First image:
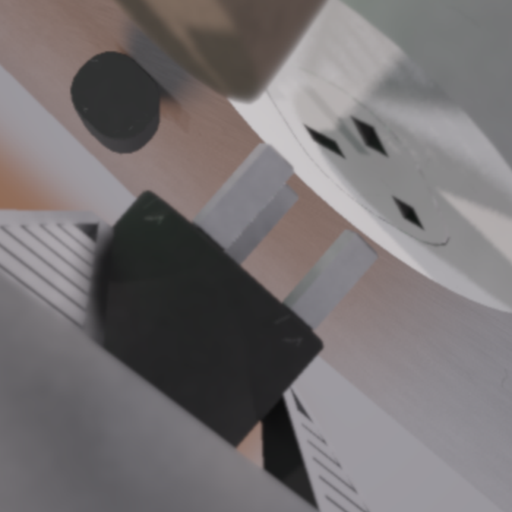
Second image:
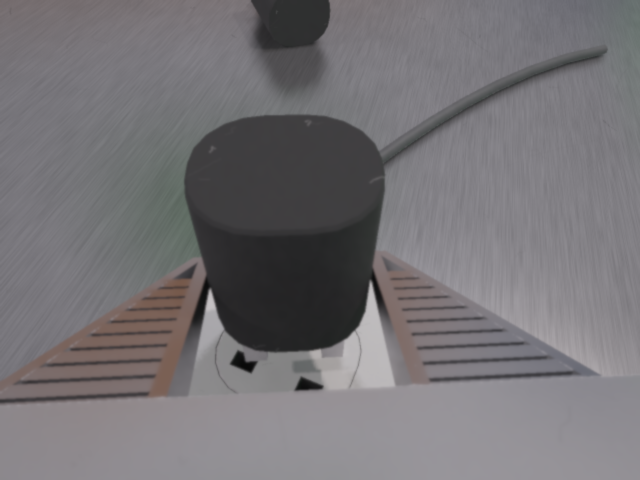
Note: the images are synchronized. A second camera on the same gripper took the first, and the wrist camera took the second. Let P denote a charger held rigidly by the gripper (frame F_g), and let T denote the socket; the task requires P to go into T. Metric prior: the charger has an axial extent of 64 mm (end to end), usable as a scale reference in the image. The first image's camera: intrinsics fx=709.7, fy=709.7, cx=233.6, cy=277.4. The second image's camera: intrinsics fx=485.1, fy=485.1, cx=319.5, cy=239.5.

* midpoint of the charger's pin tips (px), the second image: (293, 325)
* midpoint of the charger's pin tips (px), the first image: (300, 192)
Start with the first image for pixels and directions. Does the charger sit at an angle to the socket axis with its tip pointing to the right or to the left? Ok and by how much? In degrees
left, 2°
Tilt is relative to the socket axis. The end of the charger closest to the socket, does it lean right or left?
It leans left.
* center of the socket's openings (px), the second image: (289, 349)
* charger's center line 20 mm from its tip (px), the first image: (227, 275)
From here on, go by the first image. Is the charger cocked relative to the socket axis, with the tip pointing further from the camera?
no
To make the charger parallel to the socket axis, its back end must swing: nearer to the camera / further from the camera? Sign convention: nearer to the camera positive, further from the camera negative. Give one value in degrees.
2
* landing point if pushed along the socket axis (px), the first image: (340, 149)
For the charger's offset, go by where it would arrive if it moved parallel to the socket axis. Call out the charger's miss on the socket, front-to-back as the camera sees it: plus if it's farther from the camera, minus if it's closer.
+1.9 mm
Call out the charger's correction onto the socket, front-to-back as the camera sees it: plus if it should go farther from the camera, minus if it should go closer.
-1.9 mm
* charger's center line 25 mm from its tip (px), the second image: (291, 277)
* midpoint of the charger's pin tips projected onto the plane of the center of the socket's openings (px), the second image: (293, 341)
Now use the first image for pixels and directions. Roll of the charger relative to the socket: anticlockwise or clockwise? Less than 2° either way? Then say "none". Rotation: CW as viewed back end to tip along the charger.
anticlockwise
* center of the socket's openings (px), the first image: (351, 156)
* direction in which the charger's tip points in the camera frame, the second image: [-0.01, 0.65, 0.76]
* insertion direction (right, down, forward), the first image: [0.68, -0.73, 0.05]
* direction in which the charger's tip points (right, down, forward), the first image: [0.66, -0.75, 0.02]
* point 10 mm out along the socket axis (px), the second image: (289, 334)
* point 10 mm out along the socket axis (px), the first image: (313, 197)
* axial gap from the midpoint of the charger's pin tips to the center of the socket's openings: 10.5 mm
